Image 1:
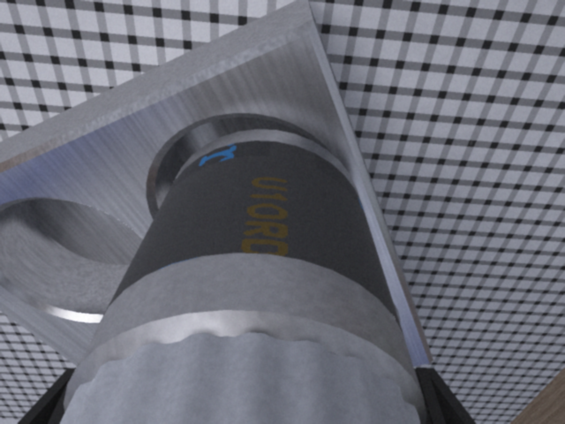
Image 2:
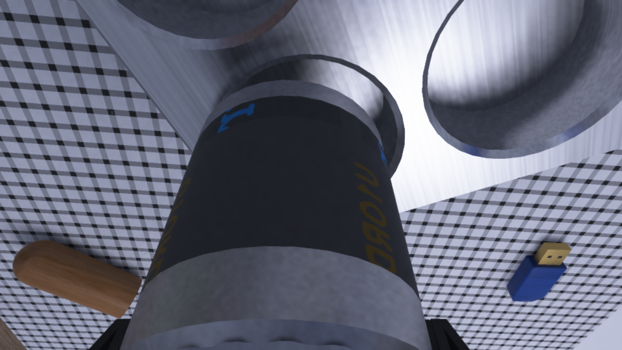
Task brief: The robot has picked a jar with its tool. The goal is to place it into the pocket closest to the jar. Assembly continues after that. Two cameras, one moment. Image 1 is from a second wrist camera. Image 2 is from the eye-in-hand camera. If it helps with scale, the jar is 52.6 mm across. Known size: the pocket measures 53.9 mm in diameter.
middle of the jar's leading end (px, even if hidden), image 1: (265, 216)
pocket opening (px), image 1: (248, 207)
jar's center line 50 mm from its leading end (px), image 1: (251, 376)
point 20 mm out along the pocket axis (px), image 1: (242, 256)
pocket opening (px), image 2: (308, 149)
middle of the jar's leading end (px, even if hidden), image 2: (291, 157)
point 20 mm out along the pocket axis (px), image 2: (308, 192)
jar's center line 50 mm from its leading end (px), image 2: (282, 329)
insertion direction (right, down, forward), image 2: [0.00, -0.61, 0.79]
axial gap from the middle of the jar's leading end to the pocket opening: 4 mm
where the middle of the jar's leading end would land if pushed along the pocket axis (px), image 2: (292, 149)
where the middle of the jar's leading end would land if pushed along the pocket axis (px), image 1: (265, 206)
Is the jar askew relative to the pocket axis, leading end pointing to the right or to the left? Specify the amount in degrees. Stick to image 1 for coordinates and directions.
right, 1°
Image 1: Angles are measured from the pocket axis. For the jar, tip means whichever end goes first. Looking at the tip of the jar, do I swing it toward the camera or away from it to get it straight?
Toward
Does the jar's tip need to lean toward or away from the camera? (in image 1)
It needs to lean toward the camera.
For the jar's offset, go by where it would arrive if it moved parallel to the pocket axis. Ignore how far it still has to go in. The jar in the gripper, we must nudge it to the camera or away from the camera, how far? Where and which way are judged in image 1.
Away from the camera, 1 mm.
